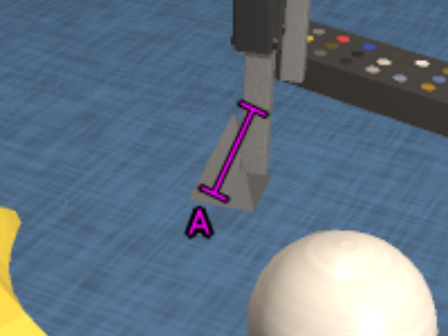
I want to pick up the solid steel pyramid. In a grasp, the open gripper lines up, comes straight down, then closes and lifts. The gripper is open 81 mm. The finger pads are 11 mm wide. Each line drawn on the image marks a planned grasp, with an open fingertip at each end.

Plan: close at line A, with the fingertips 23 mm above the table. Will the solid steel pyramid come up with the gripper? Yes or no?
Yes
